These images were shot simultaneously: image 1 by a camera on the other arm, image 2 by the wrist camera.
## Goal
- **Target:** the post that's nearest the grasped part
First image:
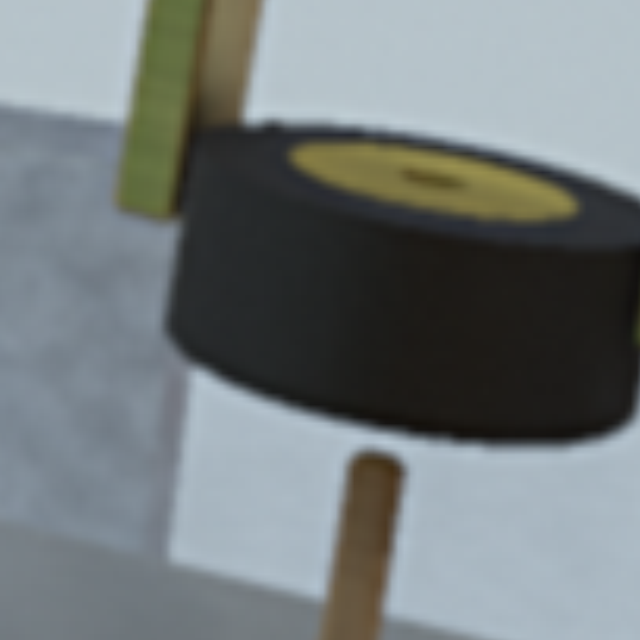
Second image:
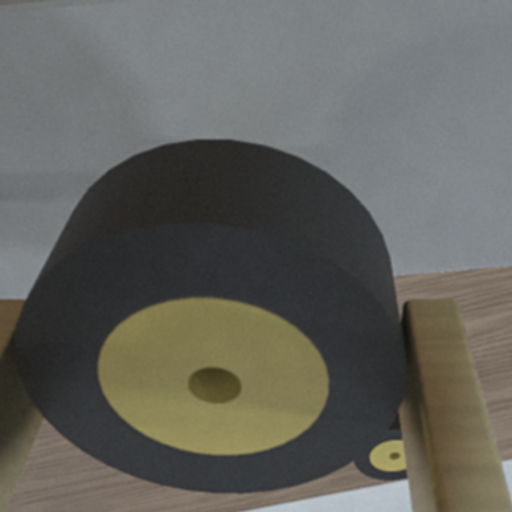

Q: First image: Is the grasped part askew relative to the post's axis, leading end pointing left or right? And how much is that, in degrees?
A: Left, 1°
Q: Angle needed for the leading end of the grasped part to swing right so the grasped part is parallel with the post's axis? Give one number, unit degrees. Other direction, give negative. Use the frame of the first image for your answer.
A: 1
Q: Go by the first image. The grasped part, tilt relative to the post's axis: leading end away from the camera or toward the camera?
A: Away
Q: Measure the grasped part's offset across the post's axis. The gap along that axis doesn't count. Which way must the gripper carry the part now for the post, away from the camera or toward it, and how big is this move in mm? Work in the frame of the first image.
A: Toward the camera, 1 mm.
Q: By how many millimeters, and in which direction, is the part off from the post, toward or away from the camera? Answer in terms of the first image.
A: 1 mm away from the camera
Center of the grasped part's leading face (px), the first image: (398, 369)
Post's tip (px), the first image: (379, 454)
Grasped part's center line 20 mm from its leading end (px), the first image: (432, 187)
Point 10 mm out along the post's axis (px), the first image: (394, 362)
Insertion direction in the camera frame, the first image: [-0.16, 0.99, 0.07]
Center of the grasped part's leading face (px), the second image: (230, 287)
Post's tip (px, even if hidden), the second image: (234, 245)
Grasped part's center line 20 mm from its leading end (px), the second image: (215, 381)
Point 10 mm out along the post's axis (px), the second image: (231, 285)
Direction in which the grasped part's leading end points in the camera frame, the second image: [0.00, -0.66, 0.75]
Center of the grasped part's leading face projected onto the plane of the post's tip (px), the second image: (233, 251)
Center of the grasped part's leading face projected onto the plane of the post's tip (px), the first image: (385, 453)
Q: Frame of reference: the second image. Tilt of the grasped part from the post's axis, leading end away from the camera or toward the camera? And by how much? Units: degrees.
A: Away, 3°
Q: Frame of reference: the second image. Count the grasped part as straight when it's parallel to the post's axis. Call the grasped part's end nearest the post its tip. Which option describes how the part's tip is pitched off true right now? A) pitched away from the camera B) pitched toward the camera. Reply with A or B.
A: A
